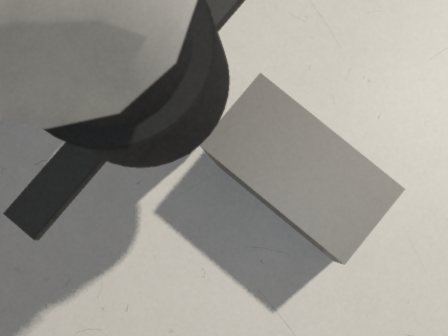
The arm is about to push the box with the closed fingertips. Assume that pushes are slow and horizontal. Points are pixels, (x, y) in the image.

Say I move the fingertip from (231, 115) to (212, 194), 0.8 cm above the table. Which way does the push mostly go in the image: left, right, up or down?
down

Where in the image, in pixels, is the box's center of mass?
(300, 176)

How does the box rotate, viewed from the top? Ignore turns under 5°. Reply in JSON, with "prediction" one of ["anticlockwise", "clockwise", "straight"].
{"prediction": "anticlockwise"}
